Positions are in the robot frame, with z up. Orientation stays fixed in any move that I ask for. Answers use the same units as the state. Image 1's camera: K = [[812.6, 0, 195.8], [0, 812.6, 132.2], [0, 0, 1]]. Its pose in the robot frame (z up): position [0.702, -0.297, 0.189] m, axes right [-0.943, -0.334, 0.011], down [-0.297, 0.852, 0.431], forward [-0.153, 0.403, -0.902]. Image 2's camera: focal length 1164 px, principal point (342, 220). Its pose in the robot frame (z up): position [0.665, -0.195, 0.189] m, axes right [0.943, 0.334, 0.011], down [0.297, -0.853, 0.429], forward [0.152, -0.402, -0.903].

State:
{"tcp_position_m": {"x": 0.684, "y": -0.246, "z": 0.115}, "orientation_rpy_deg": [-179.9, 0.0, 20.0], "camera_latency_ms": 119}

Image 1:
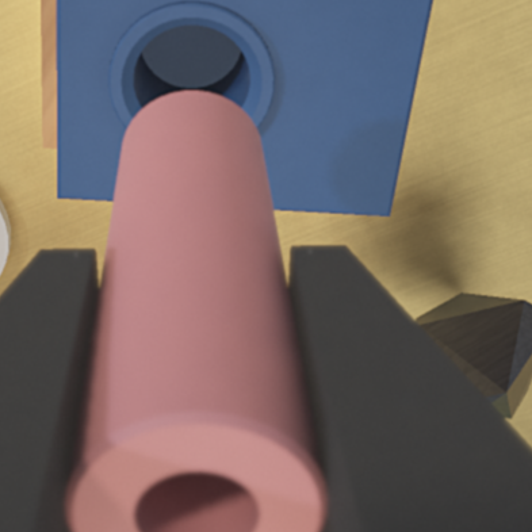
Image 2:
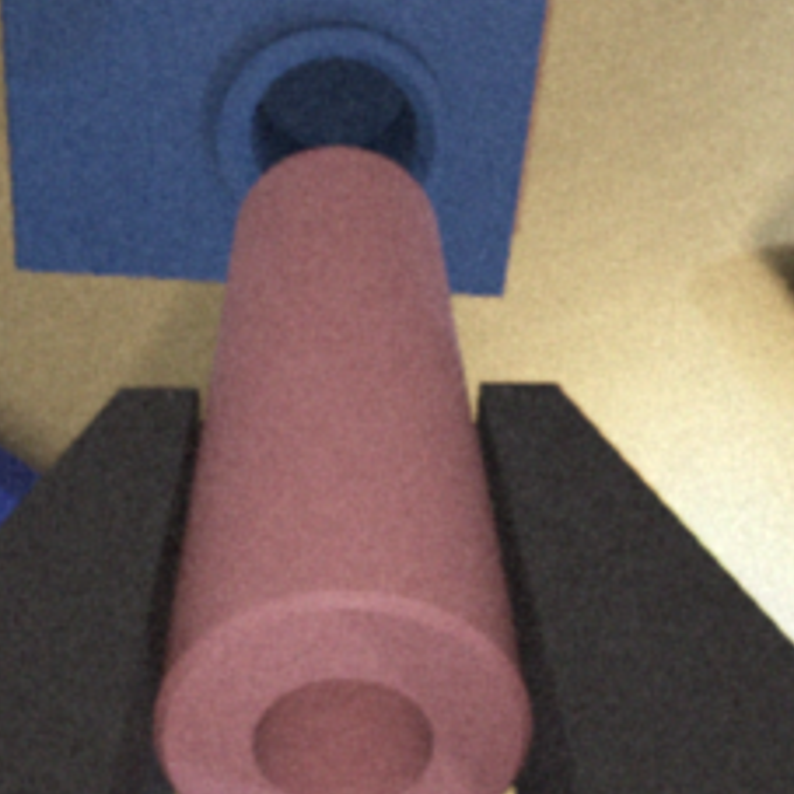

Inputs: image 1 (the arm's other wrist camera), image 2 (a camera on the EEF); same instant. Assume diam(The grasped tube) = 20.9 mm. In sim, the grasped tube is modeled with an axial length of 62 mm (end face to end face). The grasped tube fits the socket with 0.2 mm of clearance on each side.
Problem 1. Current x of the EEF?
0.684 m
